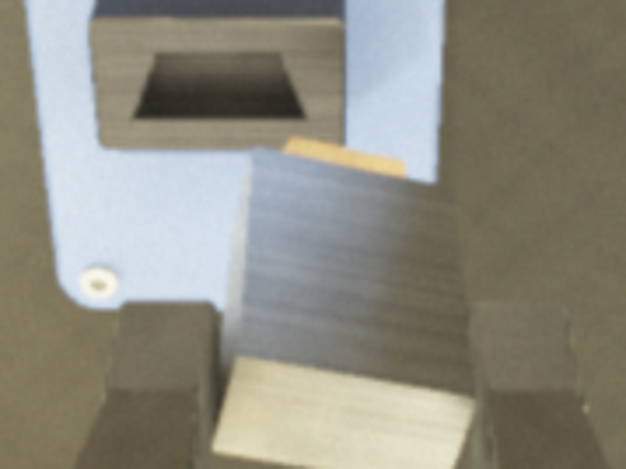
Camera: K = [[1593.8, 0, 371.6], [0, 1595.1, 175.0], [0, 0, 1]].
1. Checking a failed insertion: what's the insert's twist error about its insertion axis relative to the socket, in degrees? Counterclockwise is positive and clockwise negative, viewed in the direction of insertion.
-13.6°

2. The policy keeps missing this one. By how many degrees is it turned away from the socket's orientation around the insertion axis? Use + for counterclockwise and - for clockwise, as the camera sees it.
-13.6°

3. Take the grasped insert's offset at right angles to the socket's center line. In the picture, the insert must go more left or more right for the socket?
More left

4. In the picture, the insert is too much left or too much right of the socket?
Too much right

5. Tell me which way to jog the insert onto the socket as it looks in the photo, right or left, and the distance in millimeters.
Left, 13.9 millimeters

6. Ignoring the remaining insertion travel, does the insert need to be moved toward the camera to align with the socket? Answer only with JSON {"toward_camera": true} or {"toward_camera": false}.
{"toward_camera": true}
